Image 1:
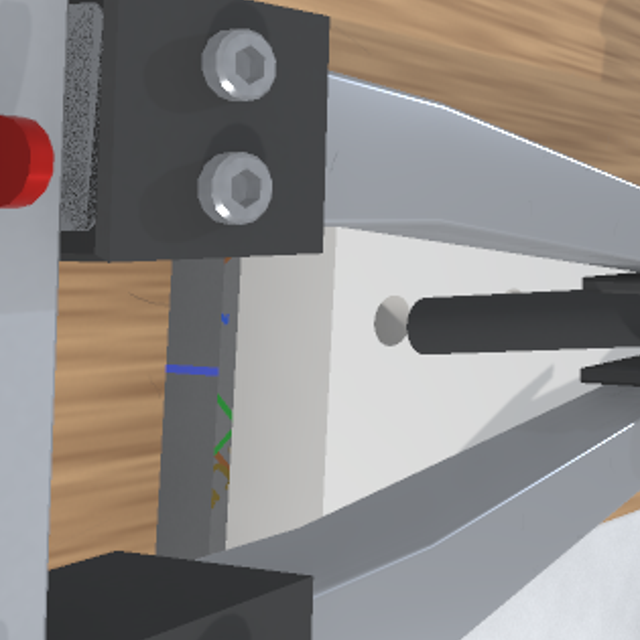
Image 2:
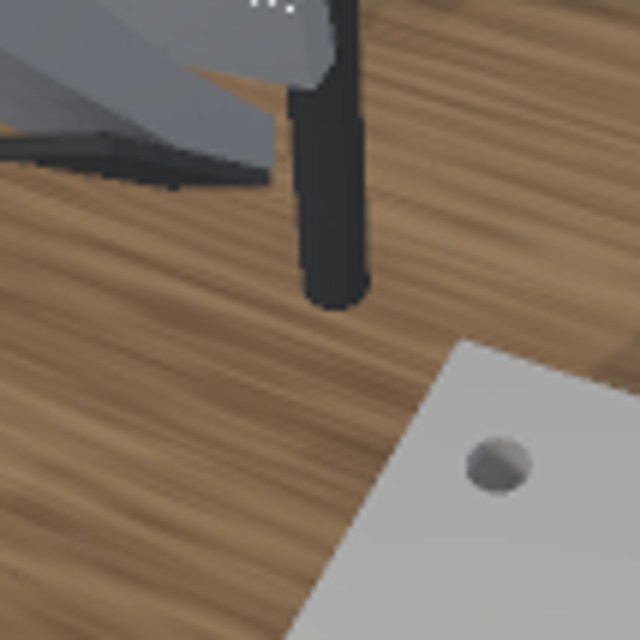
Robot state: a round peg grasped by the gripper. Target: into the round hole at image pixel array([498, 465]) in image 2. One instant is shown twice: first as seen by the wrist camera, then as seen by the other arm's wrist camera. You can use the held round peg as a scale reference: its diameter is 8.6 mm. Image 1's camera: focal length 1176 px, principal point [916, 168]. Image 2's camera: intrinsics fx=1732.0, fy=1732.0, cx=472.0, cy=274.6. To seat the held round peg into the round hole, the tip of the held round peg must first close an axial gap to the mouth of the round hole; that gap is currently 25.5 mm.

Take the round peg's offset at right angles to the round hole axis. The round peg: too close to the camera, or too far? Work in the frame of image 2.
Too far
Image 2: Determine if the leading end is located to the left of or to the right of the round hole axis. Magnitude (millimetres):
18.2 mm left
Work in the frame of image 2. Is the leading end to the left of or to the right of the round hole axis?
Left
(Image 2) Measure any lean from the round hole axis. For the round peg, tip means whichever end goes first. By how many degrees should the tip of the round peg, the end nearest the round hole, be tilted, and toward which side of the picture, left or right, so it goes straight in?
4° to the right
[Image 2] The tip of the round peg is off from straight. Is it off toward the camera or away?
toward
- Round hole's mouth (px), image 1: [392, 320]
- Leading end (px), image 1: [425, 326]
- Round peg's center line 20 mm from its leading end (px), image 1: [543, 320]
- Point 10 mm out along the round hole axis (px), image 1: [440, 323]
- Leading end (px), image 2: [336, 286]
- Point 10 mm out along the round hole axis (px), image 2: [495, 421]
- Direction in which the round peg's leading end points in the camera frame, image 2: [-0.02, 0.69, 0.72]
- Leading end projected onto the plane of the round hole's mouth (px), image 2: [356, 404]
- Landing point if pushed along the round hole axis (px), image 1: [291, 319]
